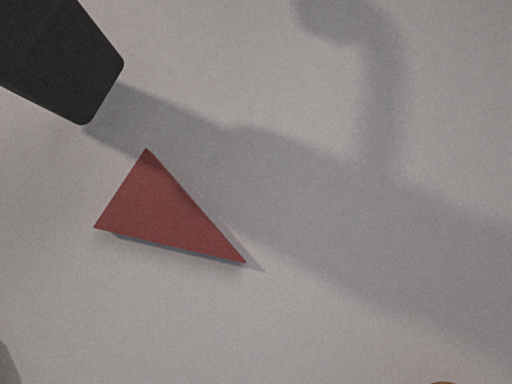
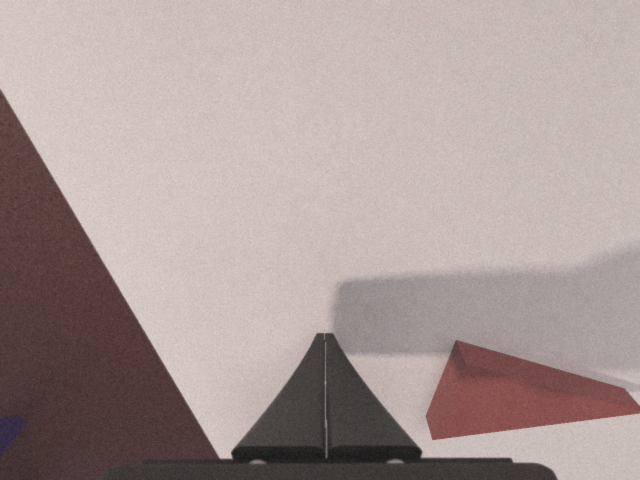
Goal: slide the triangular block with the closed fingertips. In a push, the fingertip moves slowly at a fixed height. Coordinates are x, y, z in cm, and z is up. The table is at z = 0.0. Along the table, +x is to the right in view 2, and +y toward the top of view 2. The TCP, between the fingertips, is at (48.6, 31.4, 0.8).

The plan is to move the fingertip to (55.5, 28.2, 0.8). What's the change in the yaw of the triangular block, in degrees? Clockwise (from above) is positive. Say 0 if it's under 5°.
0
